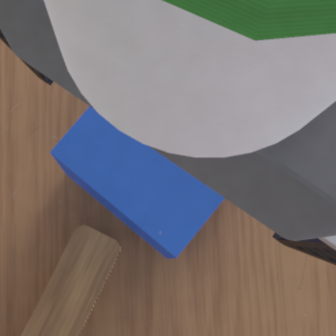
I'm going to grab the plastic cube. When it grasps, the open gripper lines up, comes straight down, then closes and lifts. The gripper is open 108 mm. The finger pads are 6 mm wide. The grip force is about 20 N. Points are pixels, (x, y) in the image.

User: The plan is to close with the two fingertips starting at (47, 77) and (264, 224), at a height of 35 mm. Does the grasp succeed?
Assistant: Yes
